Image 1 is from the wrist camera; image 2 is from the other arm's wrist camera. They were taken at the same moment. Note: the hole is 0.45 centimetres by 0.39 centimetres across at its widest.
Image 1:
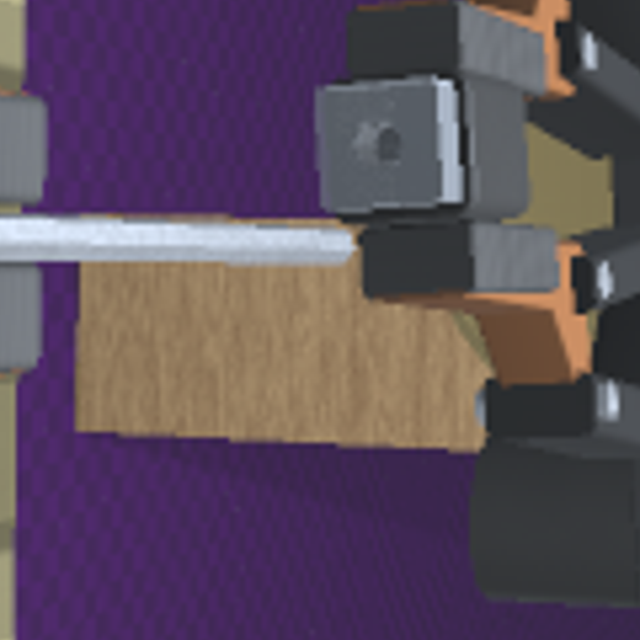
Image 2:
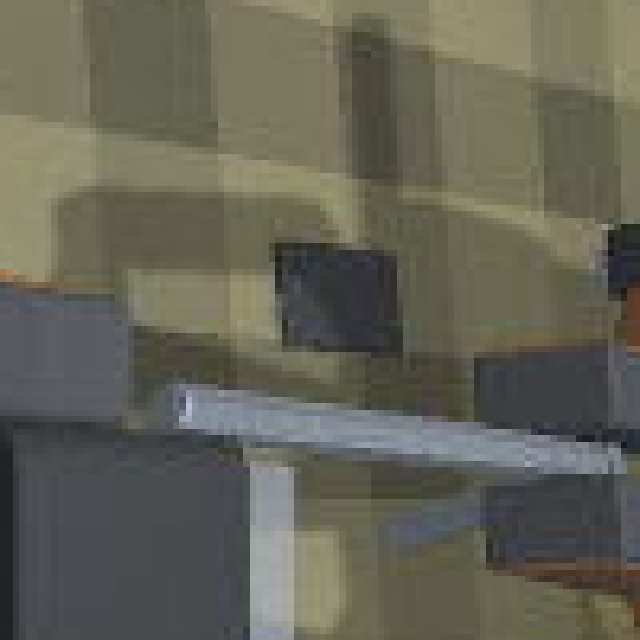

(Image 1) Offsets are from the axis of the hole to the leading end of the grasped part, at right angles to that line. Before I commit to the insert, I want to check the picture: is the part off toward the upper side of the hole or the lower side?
It's off toward the lower side in the picture.
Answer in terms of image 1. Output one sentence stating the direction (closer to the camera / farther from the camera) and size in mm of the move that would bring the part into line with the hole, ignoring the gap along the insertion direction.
Move it 3.3 mm closer to the camera.
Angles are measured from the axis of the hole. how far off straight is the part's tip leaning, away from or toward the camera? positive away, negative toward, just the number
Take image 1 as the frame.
-8°
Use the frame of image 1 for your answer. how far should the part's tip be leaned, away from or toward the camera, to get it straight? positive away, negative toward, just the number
+8°
